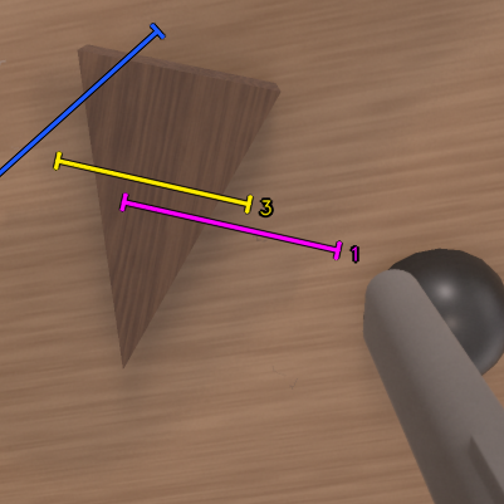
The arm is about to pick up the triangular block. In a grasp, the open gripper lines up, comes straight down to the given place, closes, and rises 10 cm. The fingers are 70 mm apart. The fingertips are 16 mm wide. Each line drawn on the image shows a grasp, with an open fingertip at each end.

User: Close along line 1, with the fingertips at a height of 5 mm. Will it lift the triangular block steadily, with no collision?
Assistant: No.
